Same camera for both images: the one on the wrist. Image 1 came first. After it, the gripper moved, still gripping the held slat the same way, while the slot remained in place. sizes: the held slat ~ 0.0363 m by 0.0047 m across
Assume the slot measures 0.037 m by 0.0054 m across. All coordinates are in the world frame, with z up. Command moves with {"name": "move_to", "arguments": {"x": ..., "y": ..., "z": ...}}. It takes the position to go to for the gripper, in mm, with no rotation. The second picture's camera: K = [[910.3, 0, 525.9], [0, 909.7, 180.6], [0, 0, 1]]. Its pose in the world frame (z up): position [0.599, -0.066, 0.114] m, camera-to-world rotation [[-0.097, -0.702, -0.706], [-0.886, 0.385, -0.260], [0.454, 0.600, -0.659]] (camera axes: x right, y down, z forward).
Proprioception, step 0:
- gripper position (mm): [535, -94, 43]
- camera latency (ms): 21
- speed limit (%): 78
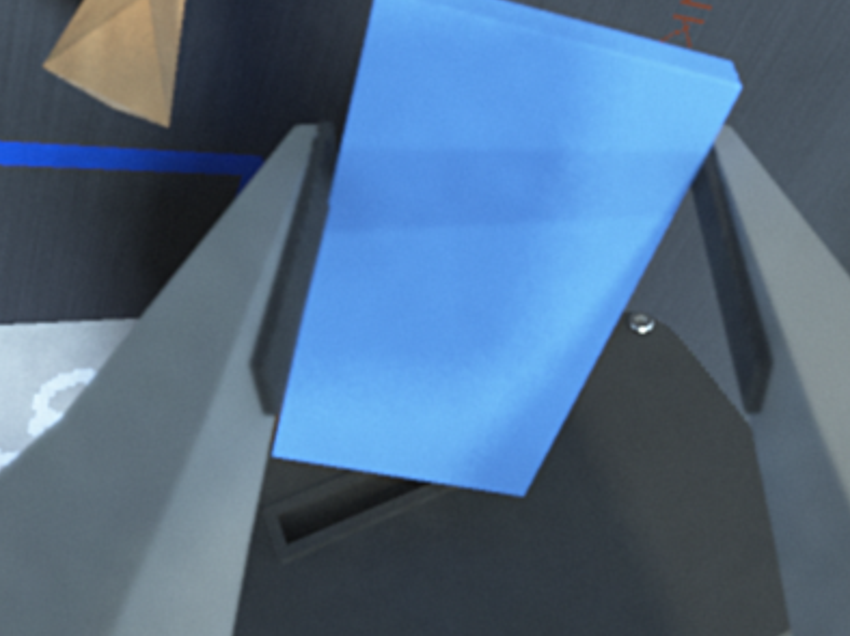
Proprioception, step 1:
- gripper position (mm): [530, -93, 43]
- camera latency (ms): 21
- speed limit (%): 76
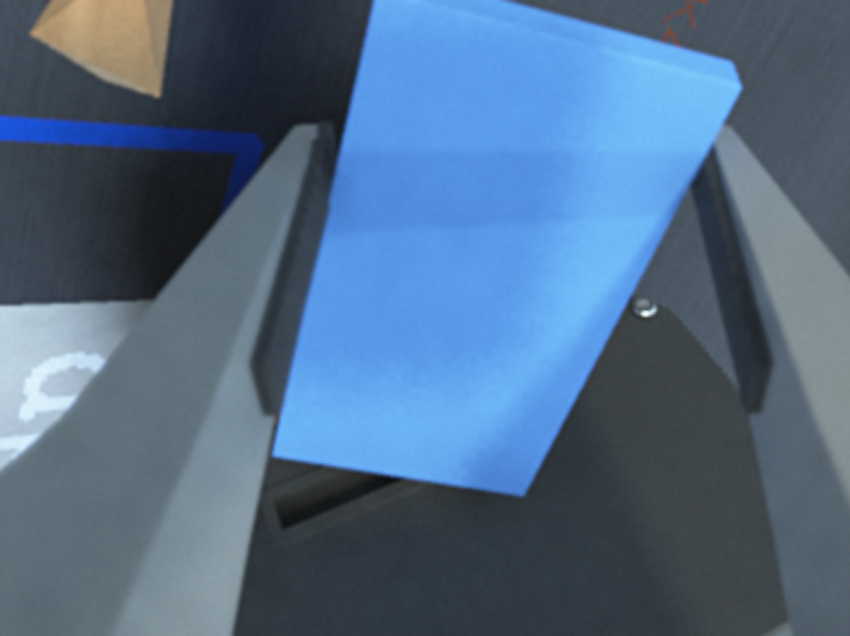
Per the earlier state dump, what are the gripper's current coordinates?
[530, -93, 43]

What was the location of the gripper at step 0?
[535, -94, 43]
